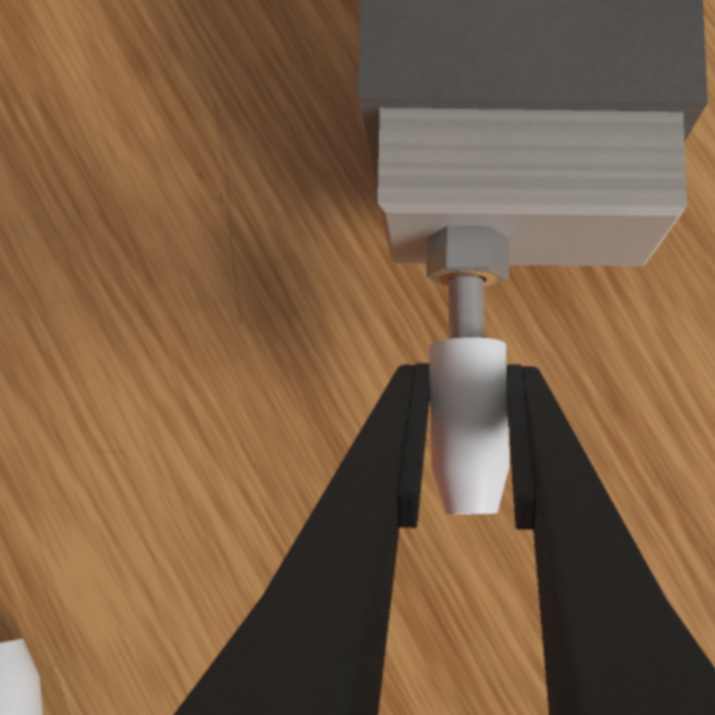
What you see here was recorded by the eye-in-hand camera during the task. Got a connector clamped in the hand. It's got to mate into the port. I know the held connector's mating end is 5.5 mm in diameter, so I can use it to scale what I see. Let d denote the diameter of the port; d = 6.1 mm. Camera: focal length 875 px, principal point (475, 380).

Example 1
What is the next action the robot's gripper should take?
Move the connector 2.3 mm away from the camera. Then guide it straight in.

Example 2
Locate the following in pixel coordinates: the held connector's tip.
(465, 276)

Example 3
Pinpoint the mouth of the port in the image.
(467, 279)

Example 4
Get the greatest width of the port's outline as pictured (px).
38

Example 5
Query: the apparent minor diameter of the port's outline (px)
11

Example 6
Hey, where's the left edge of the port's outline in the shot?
(448, 279)

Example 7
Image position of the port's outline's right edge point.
(486, 279)

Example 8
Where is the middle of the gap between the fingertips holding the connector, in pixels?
(468, 376)

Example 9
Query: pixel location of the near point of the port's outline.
(467, 273)

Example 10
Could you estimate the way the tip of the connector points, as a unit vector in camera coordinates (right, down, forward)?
[-0.02, -0.99, 0.16]

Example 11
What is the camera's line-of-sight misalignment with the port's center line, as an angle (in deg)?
74

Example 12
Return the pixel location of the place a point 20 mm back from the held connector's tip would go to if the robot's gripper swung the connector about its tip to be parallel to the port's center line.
(465, 403)

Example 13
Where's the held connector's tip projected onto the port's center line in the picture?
(467, 280)

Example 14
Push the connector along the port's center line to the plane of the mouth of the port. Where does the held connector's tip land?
(465, 275)
